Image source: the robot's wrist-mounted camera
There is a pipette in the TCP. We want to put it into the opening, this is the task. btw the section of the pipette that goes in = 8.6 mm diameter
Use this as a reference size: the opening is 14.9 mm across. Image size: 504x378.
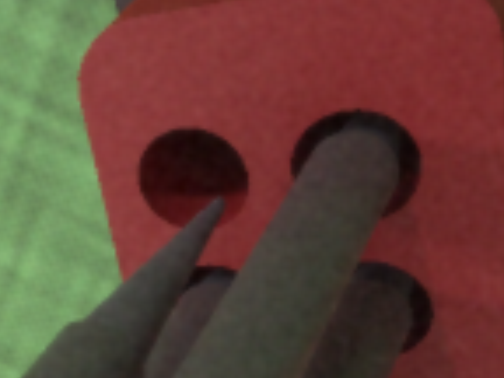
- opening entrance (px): (192, 180)
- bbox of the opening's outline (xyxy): [137, 127, 249, 230]
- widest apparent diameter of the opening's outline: 114 px
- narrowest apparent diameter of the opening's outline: 100 px
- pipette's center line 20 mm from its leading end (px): (156, 286)
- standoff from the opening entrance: 7.4 mm
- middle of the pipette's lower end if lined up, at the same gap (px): (172, 207)
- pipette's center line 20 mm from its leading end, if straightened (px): (162, 286)
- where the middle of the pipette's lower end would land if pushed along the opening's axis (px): (238, 177)
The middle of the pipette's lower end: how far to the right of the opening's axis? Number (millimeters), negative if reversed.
4.6
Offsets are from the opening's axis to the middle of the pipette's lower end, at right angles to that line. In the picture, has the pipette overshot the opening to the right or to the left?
It has overshot to the right.
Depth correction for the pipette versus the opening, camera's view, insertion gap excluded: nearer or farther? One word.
farther
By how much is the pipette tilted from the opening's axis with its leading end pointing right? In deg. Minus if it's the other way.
1.8
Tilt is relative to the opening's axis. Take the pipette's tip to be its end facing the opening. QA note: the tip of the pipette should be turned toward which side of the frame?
Left
